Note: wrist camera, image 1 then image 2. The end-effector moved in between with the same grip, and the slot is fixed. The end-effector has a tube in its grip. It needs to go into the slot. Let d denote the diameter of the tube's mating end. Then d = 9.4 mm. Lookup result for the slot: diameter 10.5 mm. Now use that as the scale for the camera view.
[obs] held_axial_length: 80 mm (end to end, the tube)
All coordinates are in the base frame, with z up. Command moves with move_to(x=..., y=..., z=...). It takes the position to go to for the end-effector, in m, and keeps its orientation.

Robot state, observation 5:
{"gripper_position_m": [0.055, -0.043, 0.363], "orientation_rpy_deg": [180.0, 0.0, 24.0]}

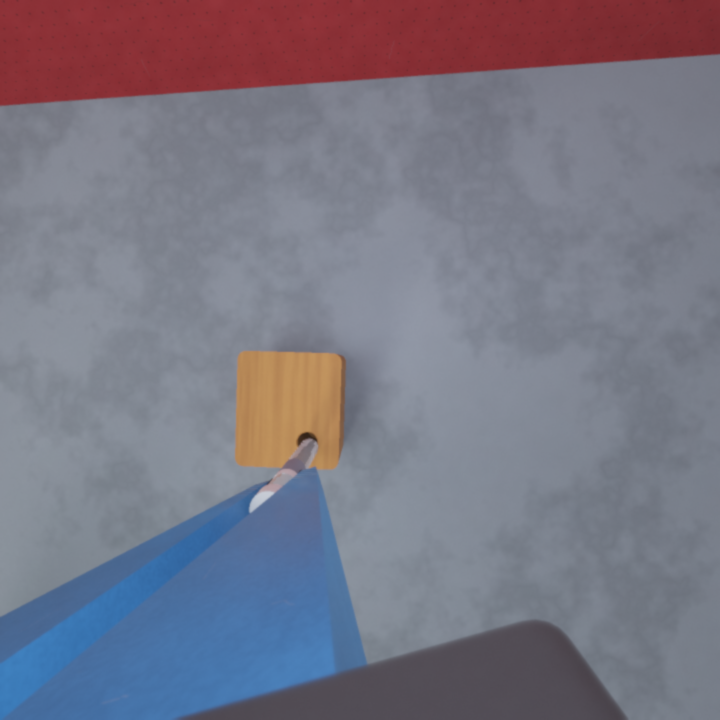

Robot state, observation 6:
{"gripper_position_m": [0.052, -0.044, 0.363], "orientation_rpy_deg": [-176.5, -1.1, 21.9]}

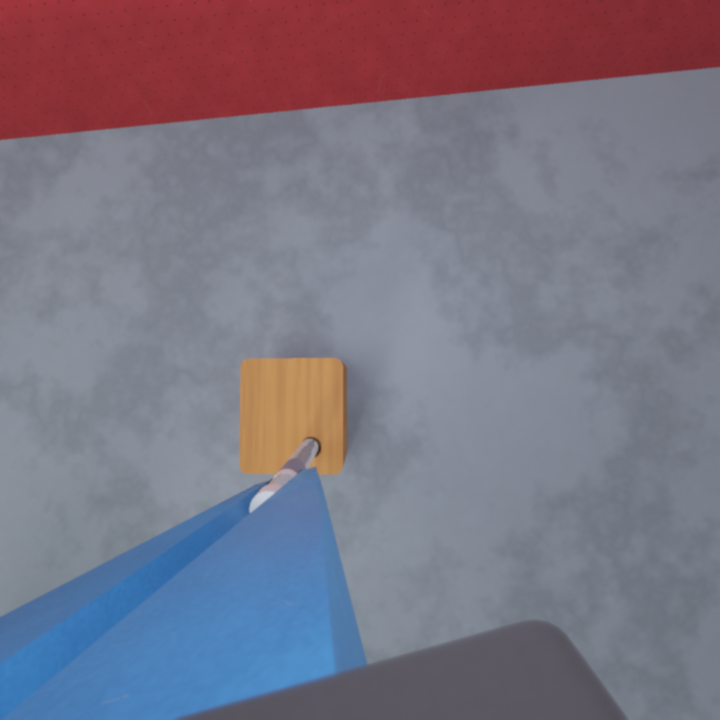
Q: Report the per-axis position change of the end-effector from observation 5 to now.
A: [-0.003, -0.001, 0.000]
